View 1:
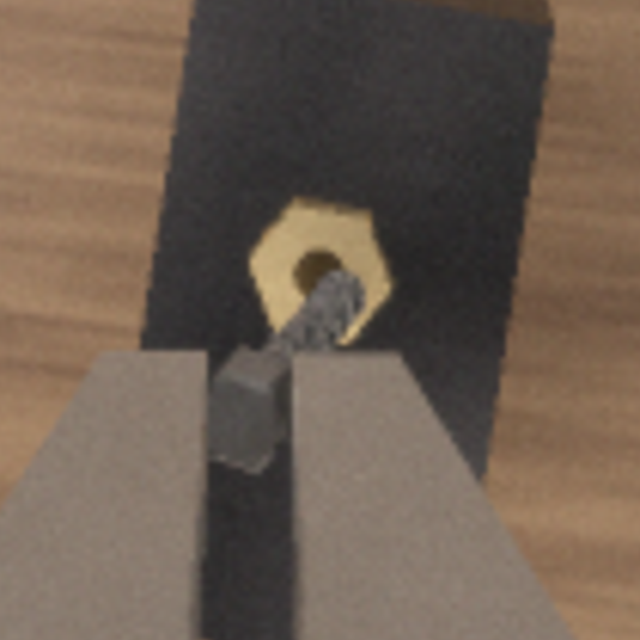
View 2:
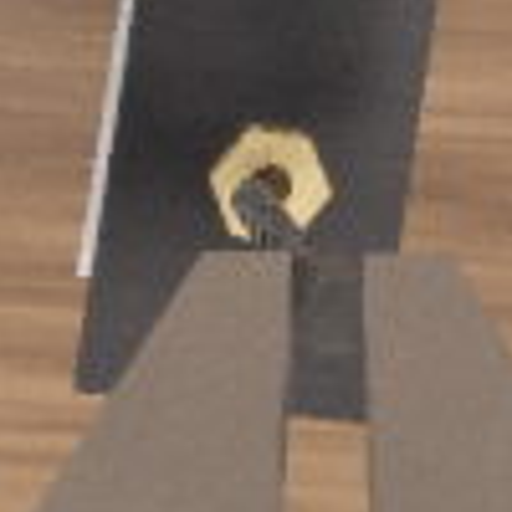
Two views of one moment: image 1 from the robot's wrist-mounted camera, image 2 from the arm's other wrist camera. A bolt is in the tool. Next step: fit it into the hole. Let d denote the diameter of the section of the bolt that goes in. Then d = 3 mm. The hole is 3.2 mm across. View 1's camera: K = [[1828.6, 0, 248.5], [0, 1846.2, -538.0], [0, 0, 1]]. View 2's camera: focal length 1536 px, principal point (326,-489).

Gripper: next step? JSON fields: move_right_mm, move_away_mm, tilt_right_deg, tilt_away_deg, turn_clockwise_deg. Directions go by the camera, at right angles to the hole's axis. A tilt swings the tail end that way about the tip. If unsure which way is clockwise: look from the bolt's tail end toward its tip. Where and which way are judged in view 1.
{"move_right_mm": -1.6, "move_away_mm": 0.0, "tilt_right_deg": 16, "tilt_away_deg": -1, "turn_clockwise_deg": 0}
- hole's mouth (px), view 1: (319,275)
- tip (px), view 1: (344,293)
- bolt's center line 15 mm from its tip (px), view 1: (252,404)
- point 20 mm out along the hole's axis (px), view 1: (298,442)
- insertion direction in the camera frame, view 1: [0.09, 0.02, 1.00]
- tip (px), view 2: (249,197)
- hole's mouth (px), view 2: (270,186)
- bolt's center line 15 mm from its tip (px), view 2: (324,298)
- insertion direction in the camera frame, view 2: [-0.08, 0.01, 1.00]
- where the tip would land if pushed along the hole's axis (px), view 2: (248,185)
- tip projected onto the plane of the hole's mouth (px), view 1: (346,278)
